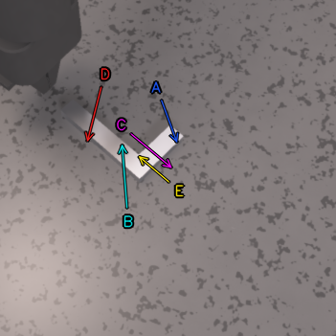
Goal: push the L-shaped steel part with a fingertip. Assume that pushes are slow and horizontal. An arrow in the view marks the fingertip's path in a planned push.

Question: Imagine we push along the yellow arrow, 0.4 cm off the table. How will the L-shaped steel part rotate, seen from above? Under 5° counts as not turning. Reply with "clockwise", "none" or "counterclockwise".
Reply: none
